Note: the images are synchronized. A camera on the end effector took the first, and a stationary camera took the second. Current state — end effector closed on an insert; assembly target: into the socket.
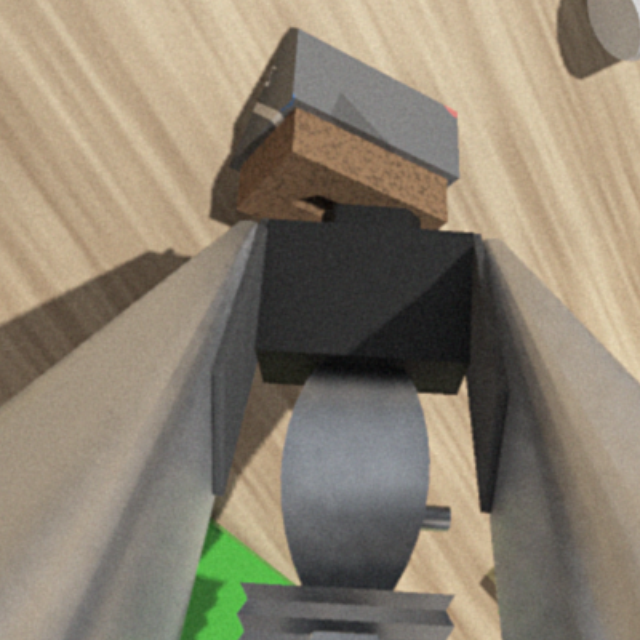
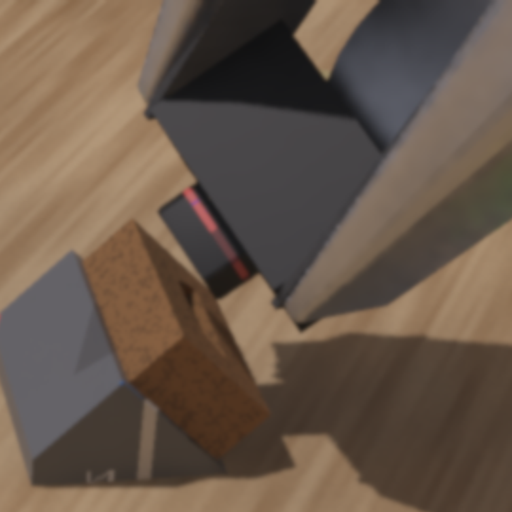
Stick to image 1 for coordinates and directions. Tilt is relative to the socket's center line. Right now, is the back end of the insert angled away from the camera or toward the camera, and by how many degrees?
Away from the camera, 11 degrees

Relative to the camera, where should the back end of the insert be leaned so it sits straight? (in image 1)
Toward the camera

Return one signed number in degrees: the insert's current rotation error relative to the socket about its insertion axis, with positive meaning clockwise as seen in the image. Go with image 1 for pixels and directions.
-33

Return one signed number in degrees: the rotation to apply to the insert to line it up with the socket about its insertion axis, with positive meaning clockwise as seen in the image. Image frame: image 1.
33

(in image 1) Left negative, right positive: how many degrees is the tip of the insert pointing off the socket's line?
2°

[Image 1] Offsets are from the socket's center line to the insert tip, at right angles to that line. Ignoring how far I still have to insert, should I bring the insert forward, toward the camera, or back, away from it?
I should bring it back.

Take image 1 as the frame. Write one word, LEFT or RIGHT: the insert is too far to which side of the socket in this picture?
RIGHT

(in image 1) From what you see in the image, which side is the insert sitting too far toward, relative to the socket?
The right
